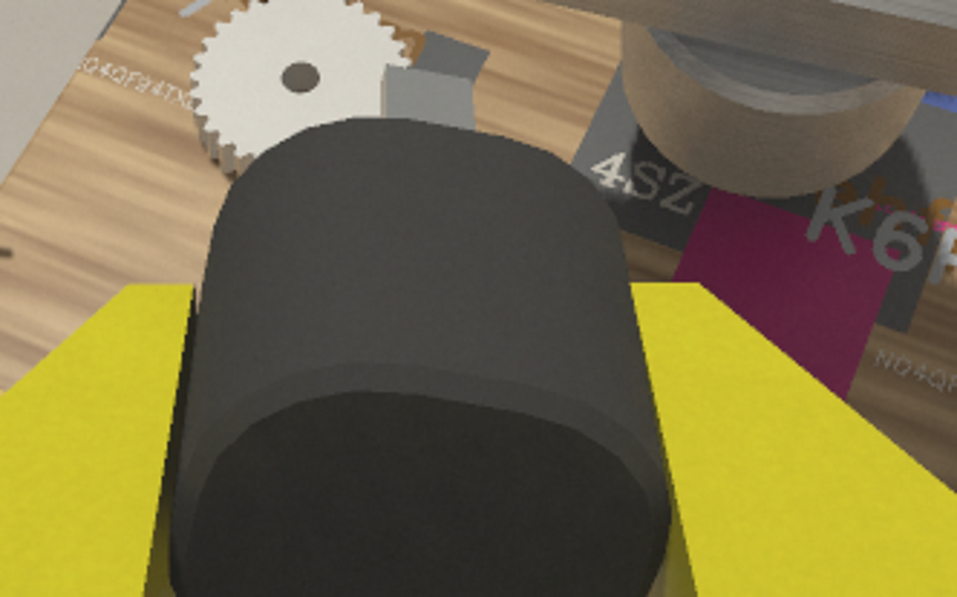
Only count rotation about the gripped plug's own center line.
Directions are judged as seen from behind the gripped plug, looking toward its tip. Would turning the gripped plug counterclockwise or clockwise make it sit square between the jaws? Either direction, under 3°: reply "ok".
counterclockwise
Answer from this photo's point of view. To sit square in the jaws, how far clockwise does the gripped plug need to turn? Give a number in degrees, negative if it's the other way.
-13
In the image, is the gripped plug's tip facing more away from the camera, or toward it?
away
